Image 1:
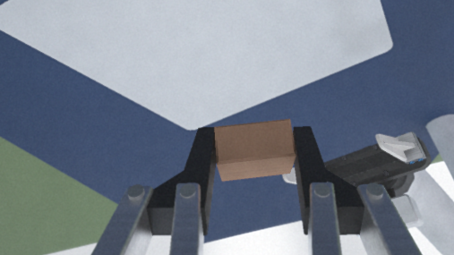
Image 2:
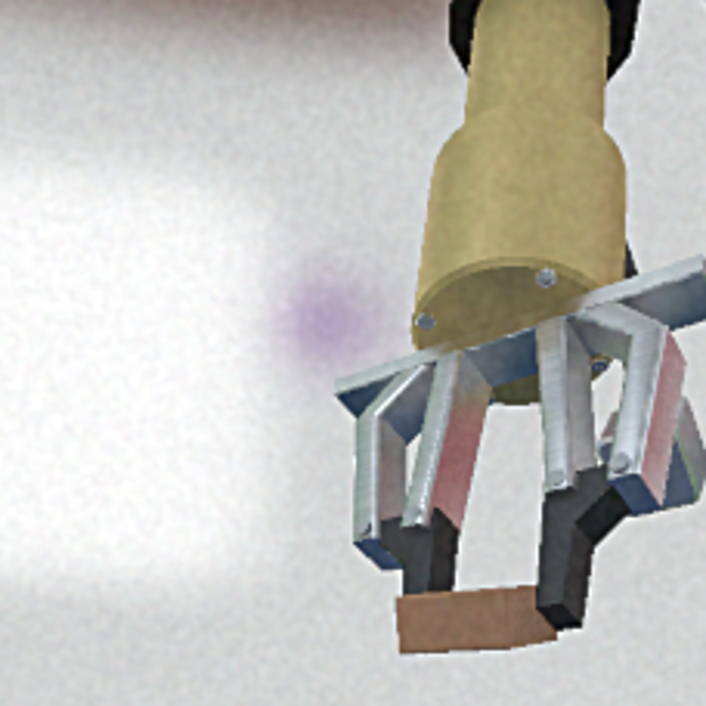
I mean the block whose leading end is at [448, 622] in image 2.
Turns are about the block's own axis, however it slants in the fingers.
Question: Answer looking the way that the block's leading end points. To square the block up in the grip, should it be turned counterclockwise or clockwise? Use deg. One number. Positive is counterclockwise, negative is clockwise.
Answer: -6
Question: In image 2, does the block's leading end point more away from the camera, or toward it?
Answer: Toward
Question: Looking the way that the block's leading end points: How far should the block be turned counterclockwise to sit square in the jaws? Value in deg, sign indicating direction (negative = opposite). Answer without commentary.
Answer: -6
